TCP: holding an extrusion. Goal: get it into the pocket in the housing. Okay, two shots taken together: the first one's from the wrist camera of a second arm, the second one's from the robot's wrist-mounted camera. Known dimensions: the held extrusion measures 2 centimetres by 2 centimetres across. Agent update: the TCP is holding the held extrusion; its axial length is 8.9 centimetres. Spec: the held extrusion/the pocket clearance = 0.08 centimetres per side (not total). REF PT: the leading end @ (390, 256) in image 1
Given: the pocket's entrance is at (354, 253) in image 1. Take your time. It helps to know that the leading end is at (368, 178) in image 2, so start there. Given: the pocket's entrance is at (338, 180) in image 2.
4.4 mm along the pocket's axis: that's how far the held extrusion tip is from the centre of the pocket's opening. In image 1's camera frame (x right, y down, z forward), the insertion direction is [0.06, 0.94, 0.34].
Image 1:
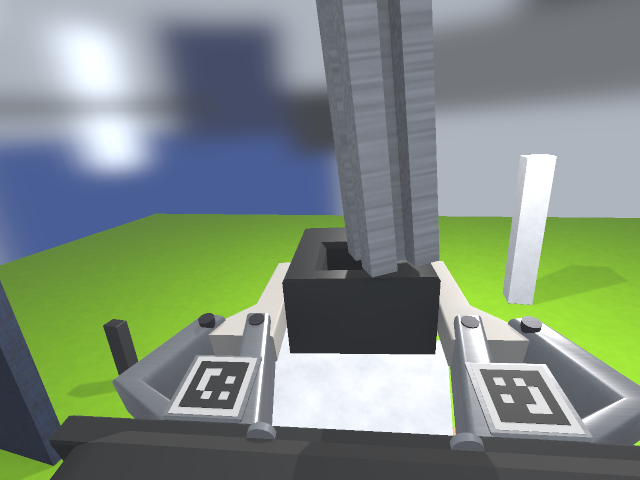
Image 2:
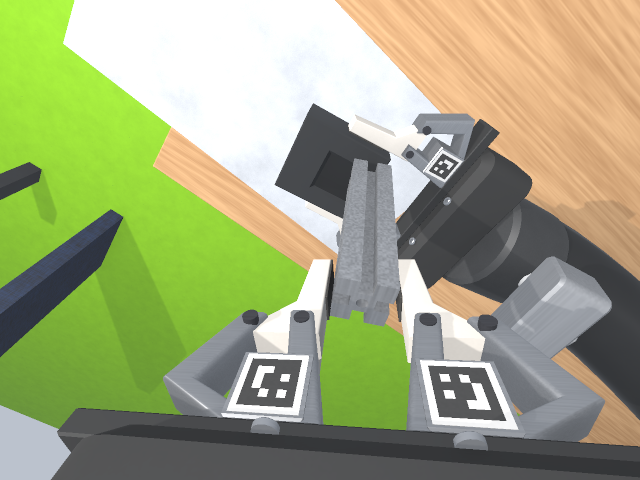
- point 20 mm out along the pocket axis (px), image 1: (353, 197)
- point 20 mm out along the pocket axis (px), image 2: (336, 195)
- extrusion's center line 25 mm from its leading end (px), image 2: (367, 202)
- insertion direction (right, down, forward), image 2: [0.10, -0.56, 0.82]
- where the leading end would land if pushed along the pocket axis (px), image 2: (368, 175)
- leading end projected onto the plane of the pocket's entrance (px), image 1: (390, 269)
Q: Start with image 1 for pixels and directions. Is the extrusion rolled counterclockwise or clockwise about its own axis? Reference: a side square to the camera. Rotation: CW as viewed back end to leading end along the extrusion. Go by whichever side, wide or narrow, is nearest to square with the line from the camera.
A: counterclockwise
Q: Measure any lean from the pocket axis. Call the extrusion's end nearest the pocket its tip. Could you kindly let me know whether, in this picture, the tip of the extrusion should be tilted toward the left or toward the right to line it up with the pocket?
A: The tip should be tilted toward the left.
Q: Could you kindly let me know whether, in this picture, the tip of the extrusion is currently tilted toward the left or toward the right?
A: The tip is tilted toward the right.
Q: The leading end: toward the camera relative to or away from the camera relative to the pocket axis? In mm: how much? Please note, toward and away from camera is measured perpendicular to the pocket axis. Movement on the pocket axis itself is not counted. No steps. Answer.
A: toward, 12.5 mm
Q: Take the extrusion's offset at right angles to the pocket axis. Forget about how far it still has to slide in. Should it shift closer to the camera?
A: No
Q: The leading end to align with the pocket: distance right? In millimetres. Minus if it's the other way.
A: -11.4
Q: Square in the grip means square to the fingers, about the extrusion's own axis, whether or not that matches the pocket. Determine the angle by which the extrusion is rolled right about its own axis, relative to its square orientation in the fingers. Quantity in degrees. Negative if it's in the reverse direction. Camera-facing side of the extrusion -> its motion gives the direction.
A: -13
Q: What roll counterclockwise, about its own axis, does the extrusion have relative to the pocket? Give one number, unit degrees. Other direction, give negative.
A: 18
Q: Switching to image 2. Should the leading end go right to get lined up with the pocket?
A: no
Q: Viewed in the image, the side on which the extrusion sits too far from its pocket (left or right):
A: Right
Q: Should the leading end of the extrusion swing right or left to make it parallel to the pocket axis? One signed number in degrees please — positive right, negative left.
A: -2
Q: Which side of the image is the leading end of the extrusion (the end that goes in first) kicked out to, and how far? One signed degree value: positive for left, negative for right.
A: -2°
